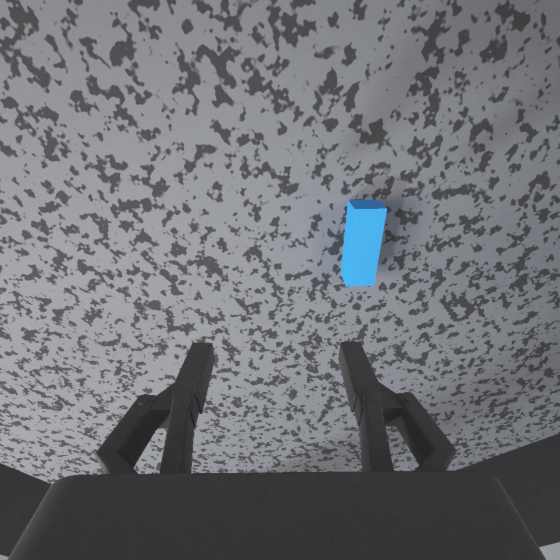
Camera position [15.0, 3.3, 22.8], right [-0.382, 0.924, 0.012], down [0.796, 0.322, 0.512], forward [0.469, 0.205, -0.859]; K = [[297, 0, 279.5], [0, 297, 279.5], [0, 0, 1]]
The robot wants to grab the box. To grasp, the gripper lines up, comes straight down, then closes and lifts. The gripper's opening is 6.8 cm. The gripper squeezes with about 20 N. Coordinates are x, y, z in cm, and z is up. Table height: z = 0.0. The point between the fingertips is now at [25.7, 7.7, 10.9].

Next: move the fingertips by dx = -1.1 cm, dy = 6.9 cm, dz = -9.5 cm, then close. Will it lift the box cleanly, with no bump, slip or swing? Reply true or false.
true
